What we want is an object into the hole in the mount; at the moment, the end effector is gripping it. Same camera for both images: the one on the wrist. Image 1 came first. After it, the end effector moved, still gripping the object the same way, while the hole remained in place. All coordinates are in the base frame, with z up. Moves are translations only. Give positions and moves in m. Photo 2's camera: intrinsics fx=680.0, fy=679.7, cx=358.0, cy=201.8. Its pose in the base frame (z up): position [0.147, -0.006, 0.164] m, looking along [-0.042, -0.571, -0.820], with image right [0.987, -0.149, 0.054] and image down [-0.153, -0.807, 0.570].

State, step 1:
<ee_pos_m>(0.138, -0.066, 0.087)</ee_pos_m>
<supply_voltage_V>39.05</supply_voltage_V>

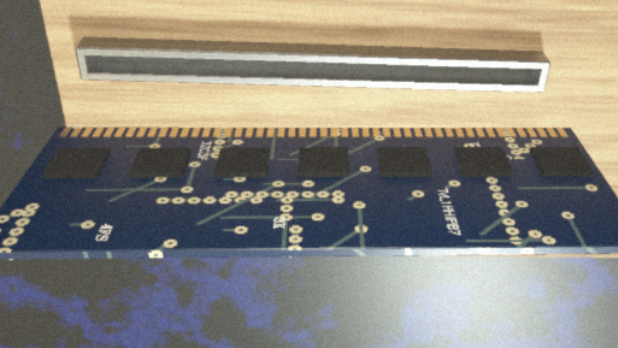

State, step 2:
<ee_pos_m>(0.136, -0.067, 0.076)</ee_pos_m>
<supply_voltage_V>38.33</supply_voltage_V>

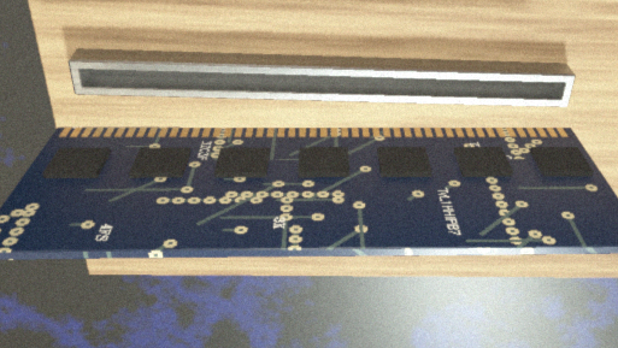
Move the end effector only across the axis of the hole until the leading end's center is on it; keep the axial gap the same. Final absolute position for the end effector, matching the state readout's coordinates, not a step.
(0.138, -0.065, 0.076)
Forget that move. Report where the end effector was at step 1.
(0.138, -0.066, 0.087)
